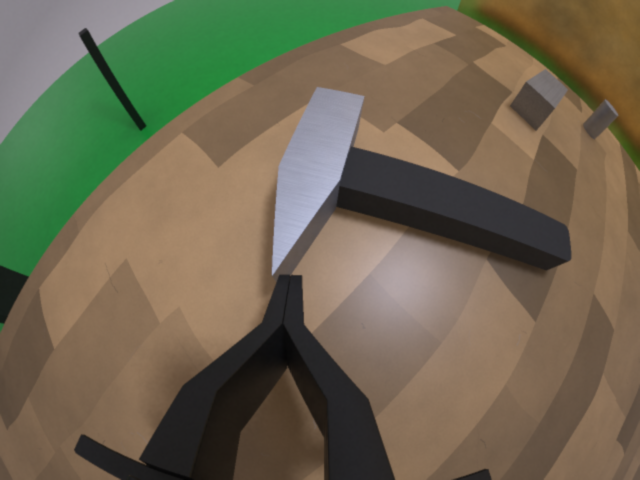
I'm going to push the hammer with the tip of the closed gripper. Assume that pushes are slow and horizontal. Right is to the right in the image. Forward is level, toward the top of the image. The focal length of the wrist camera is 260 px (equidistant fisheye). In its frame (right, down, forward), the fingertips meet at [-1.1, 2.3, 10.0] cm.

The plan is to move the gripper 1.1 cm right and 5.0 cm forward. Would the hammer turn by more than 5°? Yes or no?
Yes
